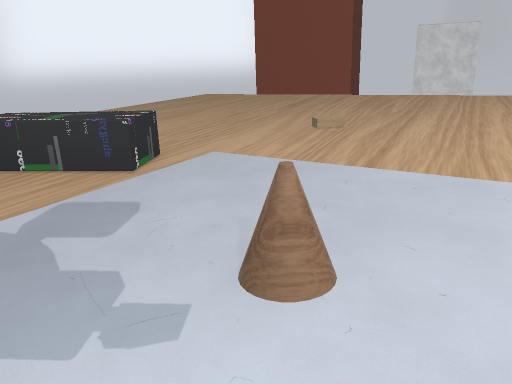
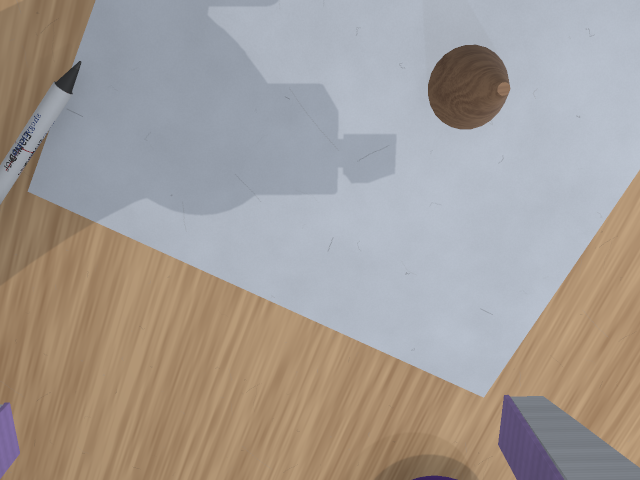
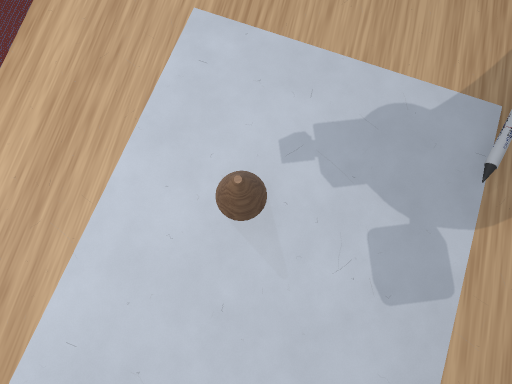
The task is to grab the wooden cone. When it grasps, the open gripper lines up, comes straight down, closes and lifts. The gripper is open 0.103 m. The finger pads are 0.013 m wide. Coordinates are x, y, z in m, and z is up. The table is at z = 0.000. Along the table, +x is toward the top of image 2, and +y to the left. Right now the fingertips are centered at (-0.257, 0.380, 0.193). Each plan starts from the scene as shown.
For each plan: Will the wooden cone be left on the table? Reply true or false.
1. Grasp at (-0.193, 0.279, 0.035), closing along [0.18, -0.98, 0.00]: false
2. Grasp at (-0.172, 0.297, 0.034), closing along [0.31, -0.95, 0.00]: true
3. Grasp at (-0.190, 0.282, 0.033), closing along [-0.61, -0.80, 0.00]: false
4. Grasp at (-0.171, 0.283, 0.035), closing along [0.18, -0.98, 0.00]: true
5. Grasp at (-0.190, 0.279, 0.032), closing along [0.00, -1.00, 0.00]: false
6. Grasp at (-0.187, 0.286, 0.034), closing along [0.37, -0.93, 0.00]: false
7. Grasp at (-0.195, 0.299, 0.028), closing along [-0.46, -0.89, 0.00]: true
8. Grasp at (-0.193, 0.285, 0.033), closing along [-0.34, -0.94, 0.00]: false
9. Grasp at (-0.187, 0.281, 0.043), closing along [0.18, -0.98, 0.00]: false
